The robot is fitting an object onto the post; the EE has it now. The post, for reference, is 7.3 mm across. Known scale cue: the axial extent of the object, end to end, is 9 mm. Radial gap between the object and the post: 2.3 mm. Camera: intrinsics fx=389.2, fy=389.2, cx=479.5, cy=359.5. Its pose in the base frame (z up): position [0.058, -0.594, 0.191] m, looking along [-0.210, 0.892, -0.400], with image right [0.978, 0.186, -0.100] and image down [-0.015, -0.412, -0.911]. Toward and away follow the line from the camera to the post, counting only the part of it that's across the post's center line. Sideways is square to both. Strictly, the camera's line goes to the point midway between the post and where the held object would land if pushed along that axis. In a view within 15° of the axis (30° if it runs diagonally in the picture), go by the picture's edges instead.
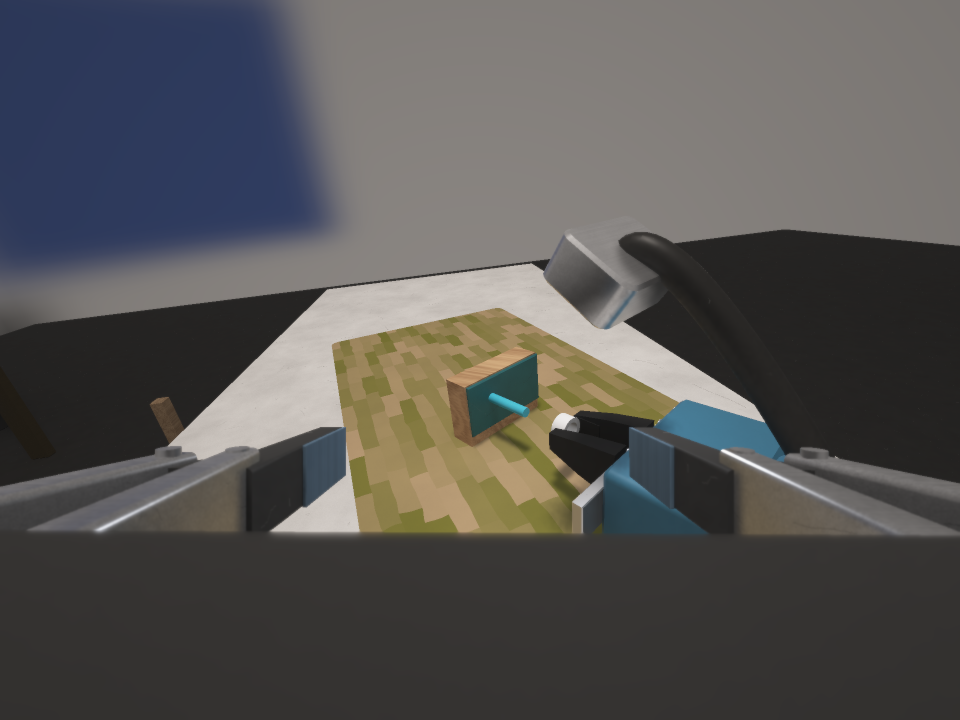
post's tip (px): [526, 412]
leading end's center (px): [559, 425]
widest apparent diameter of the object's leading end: 28 px
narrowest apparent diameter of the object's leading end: 15 px
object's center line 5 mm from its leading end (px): [565, 428]
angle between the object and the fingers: 0°
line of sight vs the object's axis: 59°
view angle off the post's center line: 54°
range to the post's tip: 28.2 cm
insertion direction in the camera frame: [-0.67, -0.24, 0.71]
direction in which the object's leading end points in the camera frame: [-0.67, -0.24, 0.71]
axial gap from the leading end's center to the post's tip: 30 mm
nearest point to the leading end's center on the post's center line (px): [560, 427]
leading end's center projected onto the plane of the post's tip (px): [525, 410]
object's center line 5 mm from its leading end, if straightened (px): [565, 428]
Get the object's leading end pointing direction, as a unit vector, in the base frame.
[-0.80, 0.60, 0.00]
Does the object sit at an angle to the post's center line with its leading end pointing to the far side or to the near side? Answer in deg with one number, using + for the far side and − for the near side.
0
